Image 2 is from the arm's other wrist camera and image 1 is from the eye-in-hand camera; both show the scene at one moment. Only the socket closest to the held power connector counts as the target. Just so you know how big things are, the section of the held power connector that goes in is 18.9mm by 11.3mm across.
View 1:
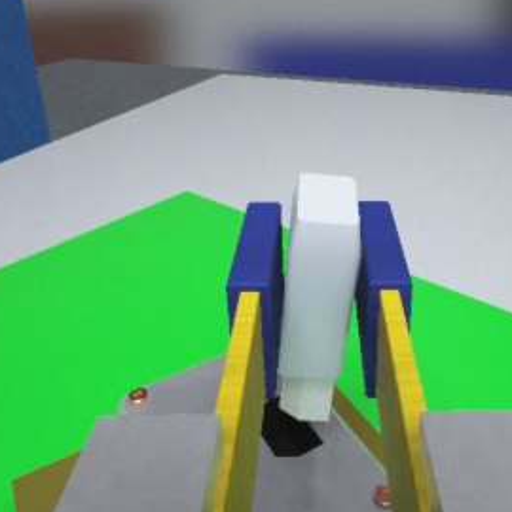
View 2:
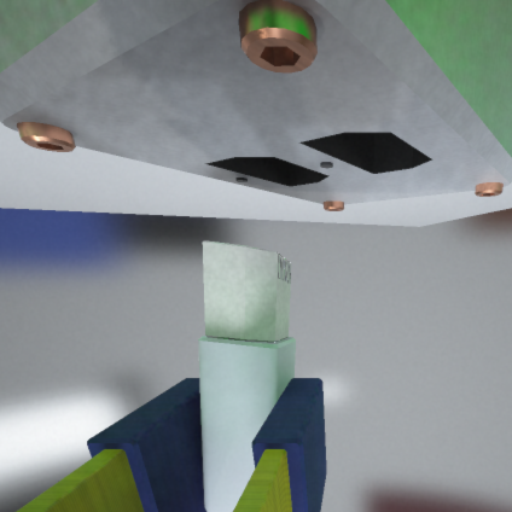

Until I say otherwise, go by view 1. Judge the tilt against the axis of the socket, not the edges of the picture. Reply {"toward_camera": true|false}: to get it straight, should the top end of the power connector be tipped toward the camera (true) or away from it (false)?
{"toward_camera": false}
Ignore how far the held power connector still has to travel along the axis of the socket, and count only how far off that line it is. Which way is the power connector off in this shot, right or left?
It's off to the right.
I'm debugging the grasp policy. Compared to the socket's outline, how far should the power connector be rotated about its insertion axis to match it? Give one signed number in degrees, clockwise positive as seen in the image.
-32°
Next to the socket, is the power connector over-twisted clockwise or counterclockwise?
clockwise
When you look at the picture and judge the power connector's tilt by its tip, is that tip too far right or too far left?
The tip is too far left.
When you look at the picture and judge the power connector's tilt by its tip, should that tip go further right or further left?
The tip should go further right.
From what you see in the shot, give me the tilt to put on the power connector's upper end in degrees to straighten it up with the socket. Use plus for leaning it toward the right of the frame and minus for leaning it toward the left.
-6°
